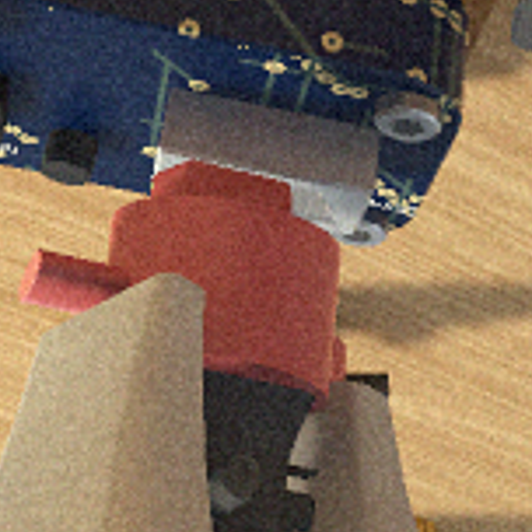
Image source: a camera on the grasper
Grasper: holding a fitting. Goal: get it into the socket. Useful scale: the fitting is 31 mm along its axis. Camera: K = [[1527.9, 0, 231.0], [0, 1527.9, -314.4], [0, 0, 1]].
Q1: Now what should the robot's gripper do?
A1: Tilt the fitting's back end 4° to the left, pivoting on its leading end. Turn it 13° anticlockwise, as seen from its back end. Shift the fitting 2.6 mm to the right and 8.0 mm further from the camera. Then push it straight in.
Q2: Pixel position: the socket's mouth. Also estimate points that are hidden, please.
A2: [258, 194]
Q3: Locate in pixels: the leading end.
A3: [232, 179]
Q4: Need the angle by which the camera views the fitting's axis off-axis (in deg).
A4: 66
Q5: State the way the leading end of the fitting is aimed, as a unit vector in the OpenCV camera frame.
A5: [0.09, -0.74, 0.66]
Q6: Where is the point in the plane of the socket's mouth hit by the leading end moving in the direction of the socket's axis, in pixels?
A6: [236, 152]
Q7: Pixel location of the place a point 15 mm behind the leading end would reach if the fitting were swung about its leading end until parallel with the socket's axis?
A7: [203, 349]
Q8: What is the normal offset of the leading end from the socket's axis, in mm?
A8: 8.4
